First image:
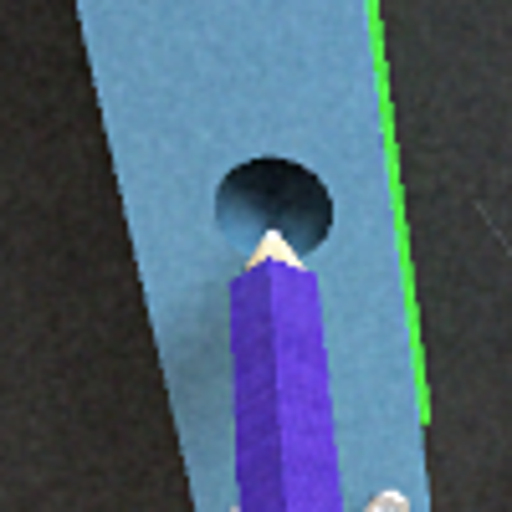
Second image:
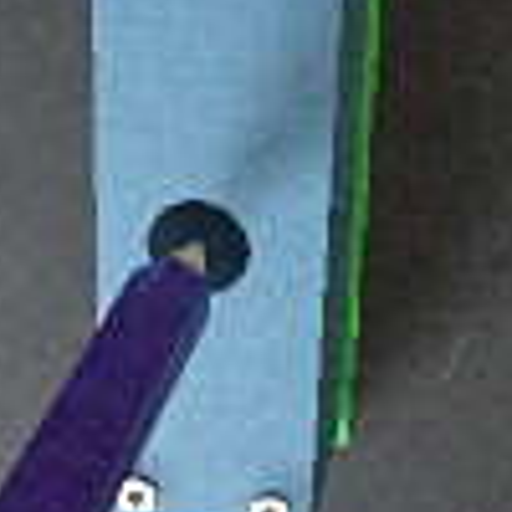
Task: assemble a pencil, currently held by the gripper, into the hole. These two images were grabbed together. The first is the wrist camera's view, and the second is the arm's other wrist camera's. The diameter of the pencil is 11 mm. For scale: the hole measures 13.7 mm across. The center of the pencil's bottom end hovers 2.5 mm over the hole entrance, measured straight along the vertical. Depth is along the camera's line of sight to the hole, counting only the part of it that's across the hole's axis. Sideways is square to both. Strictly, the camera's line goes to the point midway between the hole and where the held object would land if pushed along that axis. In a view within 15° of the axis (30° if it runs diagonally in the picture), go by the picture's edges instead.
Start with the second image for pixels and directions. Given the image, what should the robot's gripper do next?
Tilt the pencil's back end 2° right, pivoting on its leading end. Shift the pencil 1.7 mm away from the camera. Then guide it straight in.
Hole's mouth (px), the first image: (274, 210)
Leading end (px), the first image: (271, 233)
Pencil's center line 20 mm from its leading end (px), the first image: (278, 327)
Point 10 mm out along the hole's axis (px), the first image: (274, 252)
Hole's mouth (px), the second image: (198, 248)
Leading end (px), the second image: (198, 246)
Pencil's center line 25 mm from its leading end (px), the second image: (149, 335)
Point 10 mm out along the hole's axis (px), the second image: (181, 284)
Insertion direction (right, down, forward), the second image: [0.20, -0.55, 0.81]
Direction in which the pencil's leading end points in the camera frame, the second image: [0.23, -0.51, 0.83]
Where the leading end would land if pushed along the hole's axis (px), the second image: (202, 237)
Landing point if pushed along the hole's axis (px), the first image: (271, 223)
